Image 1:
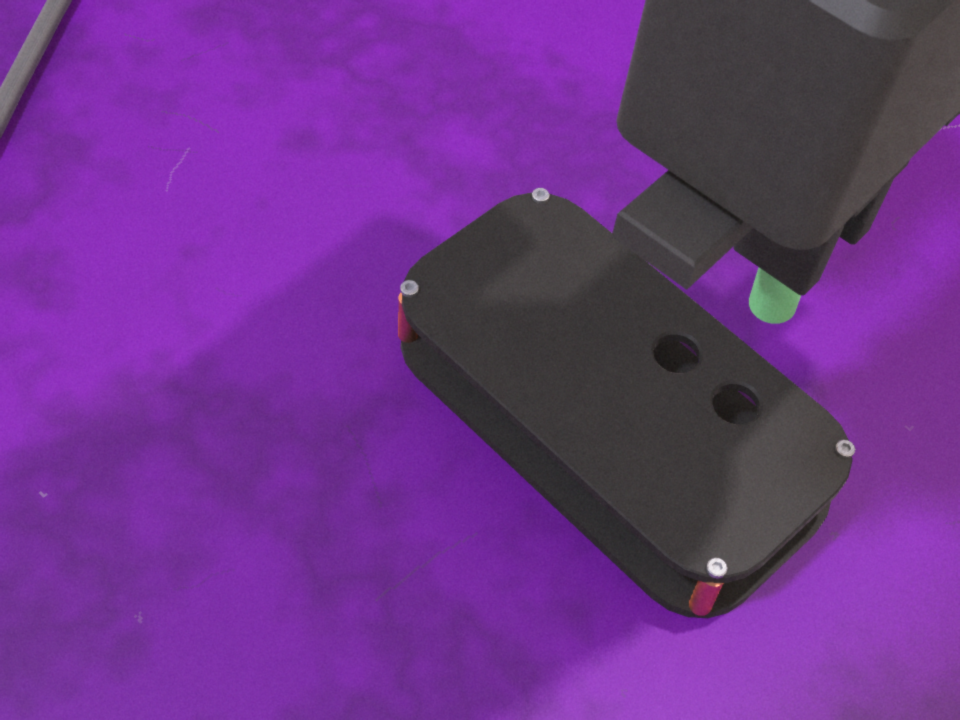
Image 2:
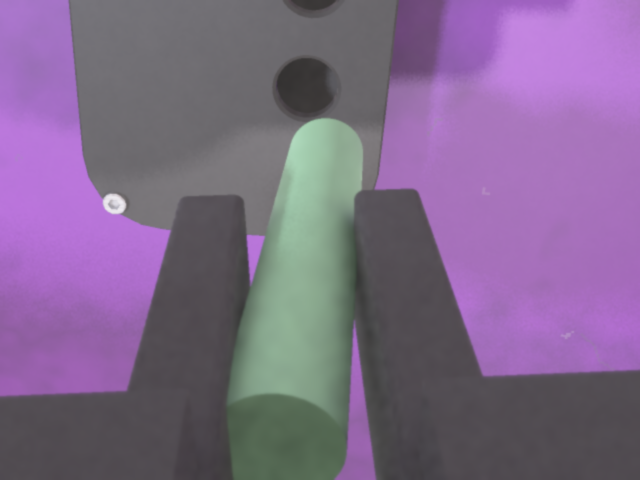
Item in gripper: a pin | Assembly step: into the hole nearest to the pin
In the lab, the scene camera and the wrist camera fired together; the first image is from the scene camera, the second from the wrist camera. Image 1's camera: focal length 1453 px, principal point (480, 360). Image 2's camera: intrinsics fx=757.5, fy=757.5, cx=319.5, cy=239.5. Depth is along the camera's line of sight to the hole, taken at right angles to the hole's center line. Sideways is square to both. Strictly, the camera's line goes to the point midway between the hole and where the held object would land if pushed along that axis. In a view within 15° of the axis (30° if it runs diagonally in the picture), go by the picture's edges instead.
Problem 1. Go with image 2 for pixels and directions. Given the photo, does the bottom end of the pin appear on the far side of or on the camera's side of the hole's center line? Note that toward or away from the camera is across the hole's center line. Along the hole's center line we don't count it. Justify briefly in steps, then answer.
Image 2: tip at (326, 153), hole at (306, 89)
Image 1: tip at (772, 303), hole at (736, 402)
Let g be the gap along the axis, d the offset away from image 2's camera, and s the offset to the right in image 2
s ≈ 3.4 mm
In image 2 it looks 8.1 mm out along the axis: 0.31 g + 0.95 d - 0.04 s = 8.1
In image 1 it looks 21.6 mm out along the axis: 0.57 g - 0.31 d + 0.76 s = 21.6
Solving: g = 32.3 mm, d = -1.9 mm
Final answer: camera's side
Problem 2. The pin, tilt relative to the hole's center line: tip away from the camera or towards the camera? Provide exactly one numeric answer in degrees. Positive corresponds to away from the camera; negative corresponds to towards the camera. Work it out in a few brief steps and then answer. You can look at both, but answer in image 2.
If it were straight, the pin would be seen about 23° from end-on
It's seen about 22° from end-on
Its tail end leans 23 - 22 = 1° towards the camera, so its tip points away from the camera
Final answer: 1
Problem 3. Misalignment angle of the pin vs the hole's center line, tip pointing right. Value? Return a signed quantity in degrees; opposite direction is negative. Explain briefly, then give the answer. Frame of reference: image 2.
Tip at (326, 153)
50 mm back along its center line: (284, 404)
If it were straight, that would be at (324, 409)
The difference has a component of 39.9 px left
At about 13.25 px/mm, that's 39.9 / 13.25 = 3.0 mm
Its tail end leans asin(3.0 / 50) = 3° that way, so its tip points right
Final answer: 3
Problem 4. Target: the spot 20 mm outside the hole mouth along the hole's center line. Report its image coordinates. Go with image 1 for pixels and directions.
(756, 352)
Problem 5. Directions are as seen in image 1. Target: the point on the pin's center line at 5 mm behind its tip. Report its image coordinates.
(777, 290)
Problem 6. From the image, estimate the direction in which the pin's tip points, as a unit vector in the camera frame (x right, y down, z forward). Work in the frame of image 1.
[-0.01, 0.52, 0.85]
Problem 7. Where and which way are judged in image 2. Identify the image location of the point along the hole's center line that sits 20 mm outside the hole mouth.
(303, 131)
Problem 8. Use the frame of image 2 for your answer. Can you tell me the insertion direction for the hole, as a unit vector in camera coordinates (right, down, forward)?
[0.01, -0.49, 0.87]
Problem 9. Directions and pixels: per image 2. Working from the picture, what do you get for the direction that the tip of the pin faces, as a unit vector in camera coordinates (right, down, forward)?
[0.07, -0.48, 0.88]
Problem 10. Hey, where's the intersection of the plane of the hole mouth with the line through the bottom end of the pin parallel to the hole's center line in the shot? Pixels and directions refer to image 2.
(327, 79)
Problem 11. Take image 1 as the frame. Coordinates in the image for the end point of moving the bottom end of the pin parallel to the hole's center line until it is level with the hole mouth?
(739, 388)
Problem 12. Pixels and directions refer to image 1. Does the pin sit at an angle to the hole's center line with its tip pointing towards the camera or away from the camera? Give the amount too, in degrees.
3° away
